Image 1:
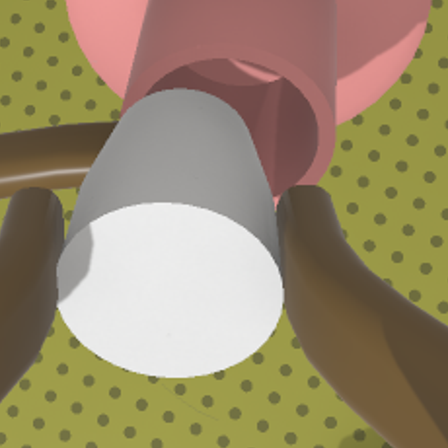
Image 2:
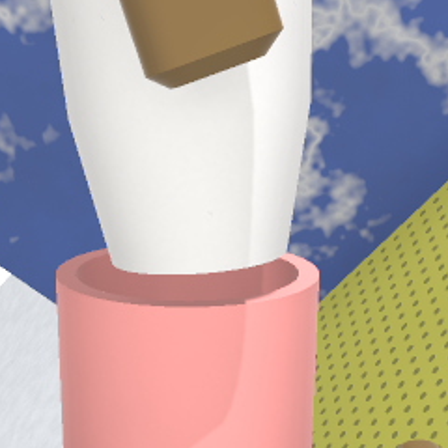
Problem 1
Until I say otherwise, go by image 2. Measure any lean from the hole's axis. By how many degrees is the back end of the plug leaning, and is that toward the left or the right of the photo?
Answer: 4°, toward the left.
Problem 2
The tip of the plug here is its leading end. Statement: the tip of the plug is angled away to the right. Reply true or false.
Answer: true
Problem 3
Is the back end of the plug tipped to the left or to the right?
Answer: left
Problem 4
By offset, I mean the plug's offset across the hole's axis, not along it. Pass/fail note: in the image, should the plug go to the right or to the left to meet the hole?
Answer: To the left
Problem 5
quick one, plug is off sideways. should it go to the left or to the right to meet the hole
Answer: to the left
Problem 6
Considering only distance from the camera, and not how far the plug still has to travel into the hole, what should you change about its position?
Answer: Move it farther from the camera
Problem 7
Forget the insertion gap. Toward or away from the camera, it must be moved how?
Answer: Away from the camera
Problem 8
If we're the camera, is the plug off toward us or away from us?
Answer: toward us
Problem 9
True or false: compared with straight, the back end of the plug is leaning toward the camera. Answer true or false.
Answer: false
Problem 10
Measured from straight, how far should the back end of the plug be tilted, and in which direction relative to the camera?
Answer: 2°, toward the camera
